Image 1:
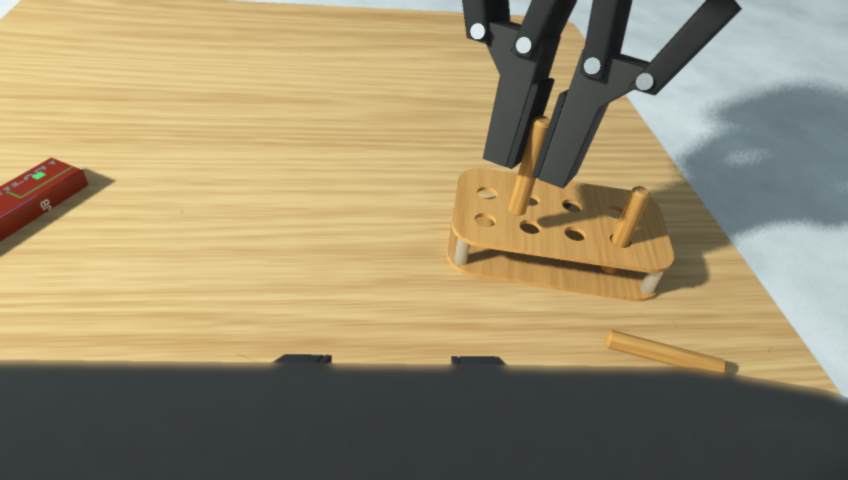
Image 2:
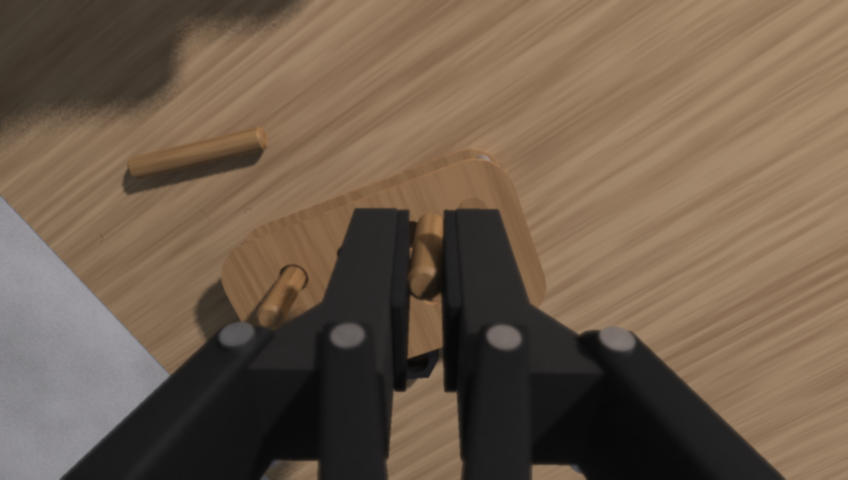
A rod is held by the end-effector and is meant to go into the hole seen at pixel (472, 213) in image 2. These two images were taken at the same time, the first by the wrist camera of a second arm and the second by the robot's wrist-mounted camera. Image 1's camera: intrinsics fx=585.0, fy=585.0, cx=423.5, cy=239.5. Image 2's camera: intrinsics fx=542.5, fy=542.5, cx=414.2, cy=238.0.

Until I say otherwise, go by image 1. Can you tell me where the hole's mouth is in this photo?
[485, 220]
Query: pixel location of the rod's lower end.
[516, 211]
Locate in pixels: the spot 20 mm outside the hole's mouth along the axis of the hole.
[494, 177]
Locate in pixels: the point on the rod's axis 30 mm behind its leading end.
[536, 143]
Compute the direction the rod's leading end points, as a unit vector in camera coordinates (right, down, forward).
[-0.11, 0.71, 0.70]
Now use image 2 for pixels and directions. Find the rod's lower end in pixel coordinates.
[430, 224]
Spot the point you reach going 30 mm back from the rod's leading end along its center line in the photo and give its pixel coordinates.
[425, 267]
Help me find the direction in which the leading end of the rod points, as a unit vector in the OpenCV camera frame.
[0.06, -0.29, 0.95]
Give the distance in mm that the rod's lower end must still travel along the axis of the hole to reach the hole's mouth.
9.0 mm
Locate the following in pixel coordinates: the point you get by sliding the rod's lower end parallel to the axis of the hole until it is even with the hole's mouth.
[430, 214]
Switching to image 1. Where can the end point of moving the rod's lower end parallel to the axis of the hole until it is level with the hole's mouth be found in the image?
[511, 230]
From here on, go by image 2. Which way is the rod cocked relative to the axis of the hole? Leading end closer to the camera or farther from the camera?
farther
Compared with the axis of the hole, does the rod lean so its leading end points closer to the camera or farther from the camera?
farther
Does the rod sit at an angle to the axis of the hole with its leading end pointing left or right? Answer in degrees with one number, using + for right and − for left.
2
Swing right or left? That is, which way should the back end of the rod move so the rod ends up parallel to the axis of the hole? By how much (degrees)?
right, 2°
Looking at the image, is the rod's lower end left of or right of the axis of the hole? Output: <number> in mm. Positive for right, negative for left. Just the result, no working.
-10.7
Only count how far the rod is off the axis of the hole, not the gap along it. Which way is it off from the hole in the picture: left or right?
Left
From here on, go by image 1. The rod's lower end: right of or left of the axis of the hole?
right
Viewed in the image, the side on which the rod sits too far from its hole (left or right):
Right
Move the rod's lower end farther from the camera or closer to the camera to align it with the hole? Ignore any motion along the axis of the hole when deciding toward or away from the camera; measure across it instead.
farther
